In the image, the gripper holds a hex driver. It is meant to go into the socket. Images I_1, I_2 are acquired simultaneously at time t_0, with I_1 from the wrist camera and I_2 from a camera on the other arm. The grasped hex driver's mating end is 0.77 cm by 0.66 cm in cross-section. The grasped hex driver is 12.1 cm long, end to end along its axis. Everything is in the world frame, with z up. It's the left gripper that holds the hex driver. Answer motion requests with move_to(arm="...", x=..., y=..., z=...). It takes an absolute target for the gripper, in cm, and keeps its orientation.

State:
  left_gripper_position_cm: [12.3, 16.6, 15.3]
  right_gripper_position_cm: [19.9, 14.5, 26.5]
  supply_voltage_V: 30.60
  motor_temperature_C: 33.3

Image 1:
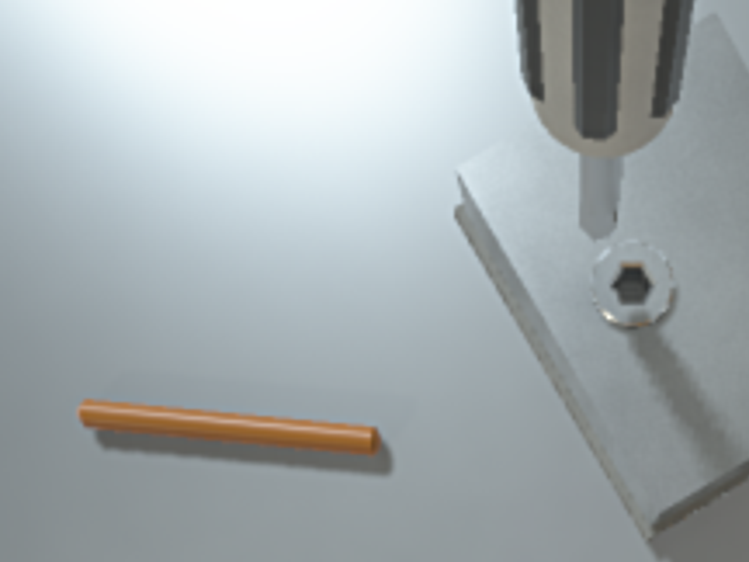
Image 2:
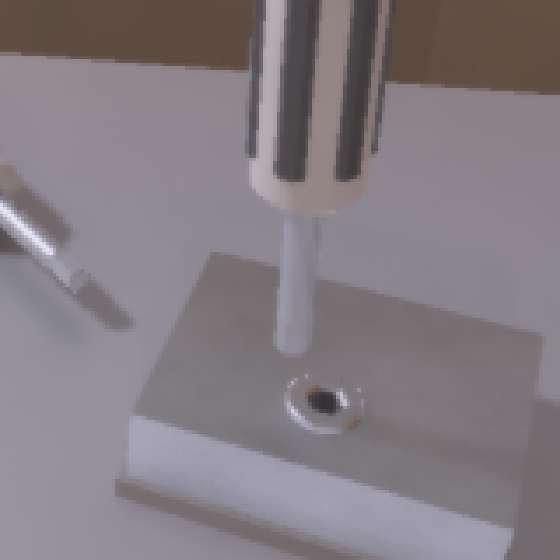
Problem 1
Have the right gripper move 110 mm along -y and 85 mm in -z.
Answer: move_to(arm="right", x=19.9, y=3.5, z=18.0)
